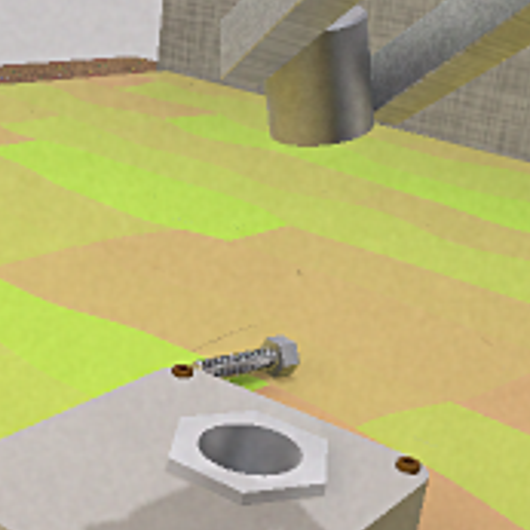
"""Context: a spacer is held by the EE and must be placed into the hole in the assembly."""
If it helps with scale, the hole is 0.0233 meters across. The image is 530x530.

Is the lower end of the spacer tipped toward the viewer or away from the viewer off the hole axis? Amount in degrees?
7.7° away
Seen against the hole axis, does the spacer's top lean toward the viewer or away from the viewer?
toward
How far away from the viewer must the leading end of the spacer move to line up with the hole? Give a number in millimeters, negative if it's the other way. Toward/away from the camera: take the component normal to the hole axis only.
+1
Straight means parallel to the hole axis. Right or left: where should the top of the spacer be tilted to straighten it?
right
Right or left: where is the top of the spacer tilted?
left
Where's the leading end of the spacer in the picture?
(321, 128)
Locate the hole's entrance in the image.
(250, 448)
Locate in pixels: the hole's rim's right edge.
(302, 457)
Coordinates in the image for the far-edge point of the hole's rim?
(253, 425)
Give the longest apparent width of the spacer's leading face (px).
104
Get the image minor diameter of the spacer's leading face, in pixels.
33
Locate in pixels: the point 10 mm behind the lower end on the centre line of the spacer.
(317, 78)
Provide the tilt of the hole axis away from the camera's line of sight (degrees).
62.1
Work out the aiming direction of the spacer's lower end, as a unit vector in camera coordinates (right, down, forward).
[0.15, 0.89, 0.44]
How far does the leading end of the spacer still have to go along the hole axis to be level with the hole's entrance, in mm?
73 mm
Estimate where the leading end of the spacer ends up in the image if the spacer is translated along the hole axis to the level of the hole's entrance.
(272, 454)
